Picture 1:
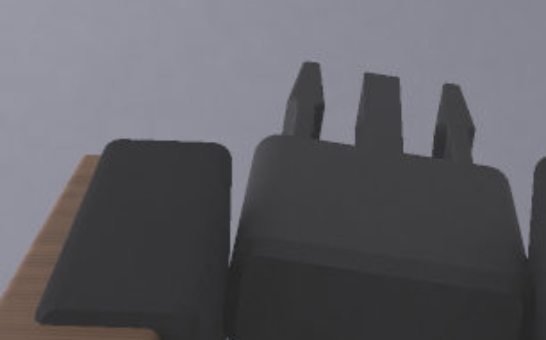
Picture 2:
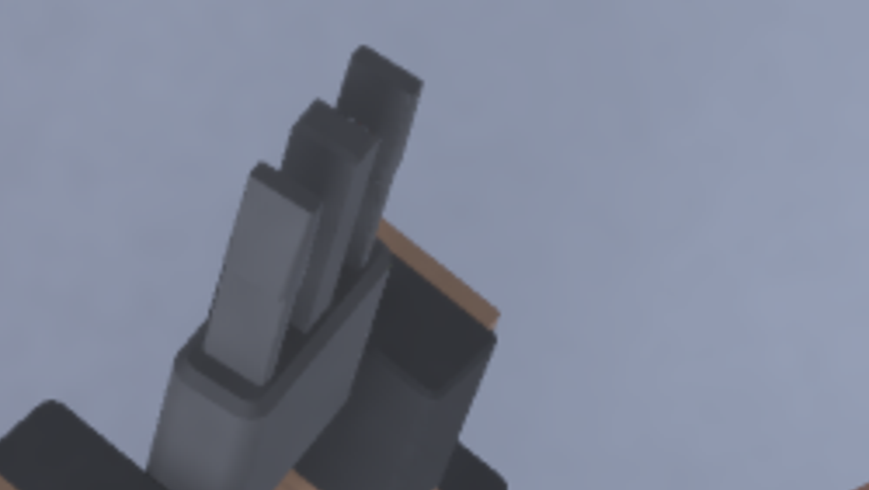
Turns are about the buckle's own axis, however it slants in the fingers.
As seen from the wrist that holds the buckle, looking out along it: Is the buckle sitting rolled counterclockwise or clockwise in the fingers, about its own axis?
clockwise
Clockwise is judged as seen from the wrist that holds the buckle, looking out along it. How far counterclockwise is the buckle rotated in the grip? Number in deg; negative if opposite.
-7
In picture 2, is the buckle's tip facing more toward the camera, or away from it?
toward
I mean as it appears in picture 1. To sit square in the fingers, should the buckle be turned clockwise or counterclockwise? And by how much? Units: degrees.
counterclockwise, 7°
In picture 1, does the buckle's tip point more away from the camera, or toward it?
away
